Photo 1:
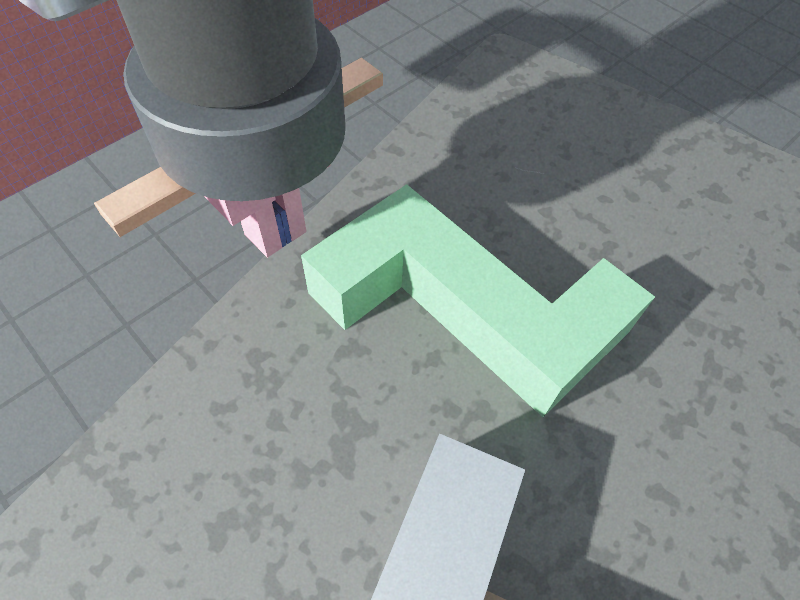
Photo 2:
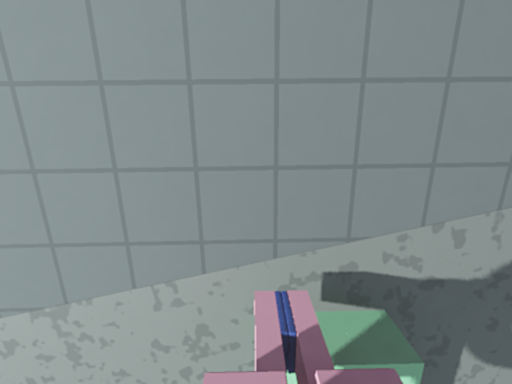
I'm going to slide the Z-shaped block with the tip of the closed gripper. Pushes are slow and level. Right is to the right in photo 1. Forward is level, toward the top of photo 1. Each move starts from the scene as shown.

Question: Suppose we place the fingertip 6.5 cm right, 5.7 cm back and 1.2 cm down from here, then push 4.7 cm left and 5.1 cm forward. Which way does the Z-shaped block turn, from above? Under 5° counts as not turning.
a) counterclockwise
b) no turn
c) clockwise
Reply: c

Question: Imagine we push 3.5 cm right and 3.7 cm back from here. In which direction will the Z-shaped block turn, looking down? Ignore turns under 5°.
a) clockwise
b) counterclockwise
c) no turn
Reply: b

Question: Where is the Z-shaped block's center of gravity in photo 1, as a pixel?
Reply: (471, 294)
